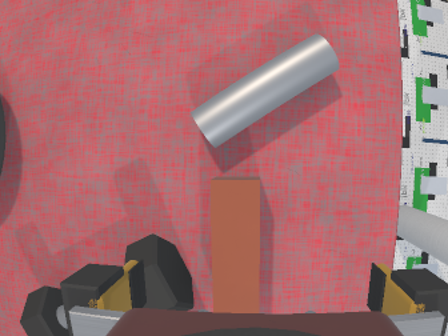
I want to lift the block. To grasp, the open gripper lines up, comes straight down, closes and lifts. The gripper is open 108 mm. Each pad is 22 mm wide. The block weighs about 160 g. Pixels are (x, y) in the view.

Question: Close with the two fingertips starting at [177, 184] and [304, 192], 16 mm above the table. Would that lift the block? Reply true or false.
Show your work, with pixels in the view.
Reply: Way in: clear.
The fingers overlap it by 27 mm from their tips.
Width at the pads: 38 mm
Once gripped, the pads press on it head-on.
Weight: about 160 g
Center of mass: [237, 244], 50 mm horizontally from the middle of where it's gripped
The pads can hold that.
Answer: true
